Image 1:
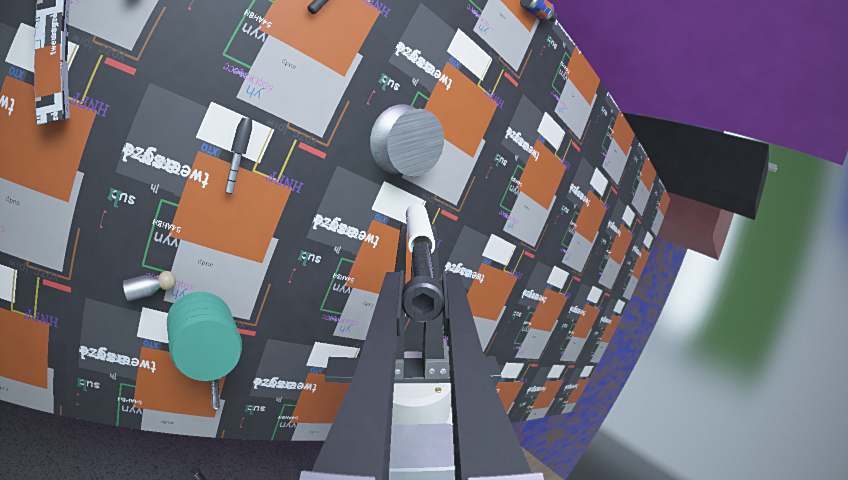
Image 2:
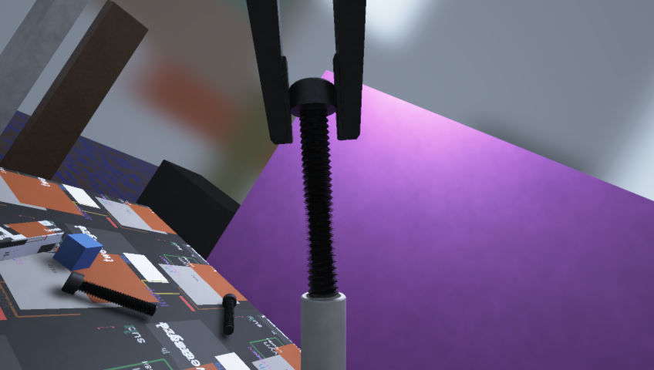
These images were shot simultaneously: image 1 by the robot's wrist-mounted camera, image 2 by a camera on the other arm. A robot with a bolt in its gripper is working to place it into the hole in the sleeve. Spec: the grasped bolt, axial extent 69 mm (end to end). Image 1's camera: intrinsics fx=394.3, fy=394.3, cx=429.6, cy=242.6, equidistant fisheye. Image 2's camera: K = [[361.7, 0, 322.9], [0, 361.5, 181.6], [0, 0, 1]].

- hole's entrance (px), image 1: (421, 245)
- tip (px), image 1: (421, 250)
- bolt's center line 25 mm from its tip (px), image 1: (422, 265)
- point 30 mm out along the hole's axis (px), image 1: (425, 268)
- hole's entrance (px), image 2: (323, 295)
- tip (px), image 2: (323, 295)
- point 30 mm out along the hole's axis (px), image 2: (323, 200)
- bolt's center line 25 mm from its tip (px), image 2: (319, 214)
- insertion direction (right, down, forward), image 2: [0.00, 1.00, -0.07]
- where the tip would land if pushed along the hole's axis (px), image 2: (323, 297)
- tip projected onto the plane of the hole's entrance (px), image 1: (421, 250)
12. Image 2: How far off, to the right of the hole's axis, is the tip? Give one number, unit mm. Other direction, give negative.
0.1
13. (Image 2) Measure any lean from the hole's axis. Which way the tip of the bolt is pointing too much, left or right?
It points too much to the right.
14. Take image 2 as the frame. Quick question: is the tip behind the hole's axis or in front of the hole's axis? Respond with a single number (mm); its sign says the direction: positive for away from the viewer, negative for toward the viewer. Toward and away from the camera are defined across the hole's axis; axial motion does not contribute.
-2.5
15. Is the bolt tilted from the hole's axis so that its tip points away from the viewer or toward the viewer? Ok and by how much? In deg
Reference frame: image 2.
toward, 5 degrees
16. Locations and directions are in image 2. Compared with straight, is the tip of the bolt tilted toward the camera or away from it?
The tip is tilted 5° toward the camera.
